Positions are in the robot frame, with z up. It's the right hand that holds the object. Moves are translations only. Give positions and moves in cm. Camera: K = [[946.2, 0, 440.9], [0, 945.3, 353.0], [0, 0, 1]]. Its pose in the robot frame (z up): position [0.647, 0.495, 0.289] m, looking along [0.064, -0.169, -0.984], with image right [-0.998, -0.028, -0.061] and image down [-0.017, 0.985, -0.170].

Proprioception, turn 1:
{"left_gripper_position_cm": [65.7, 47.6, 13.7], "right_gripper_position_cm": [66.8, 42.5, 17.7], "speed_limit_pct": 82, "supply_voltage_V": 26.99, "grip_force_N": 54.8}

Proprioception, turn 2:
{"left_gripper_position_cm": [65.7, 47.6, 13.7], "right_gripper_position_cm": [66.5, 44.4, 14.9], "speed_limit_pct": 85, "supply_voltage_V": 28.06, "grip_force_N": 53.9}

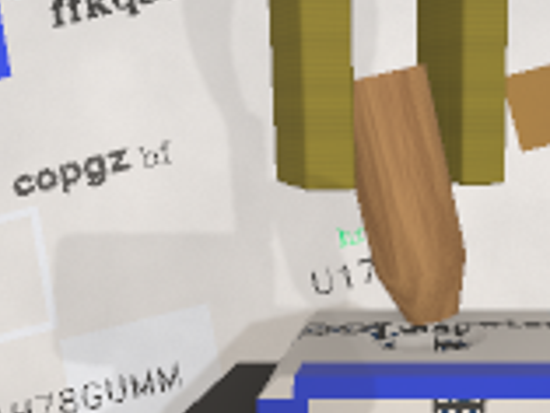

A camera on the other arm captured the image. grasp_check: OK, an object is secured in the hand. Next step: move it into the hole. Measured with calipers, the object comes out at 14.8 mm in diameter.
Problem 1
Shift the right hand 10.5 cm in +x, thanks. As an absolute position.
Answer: [77.0, 44.4, 14.9]

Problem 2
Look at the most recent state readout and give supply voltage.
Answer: 28.06 V
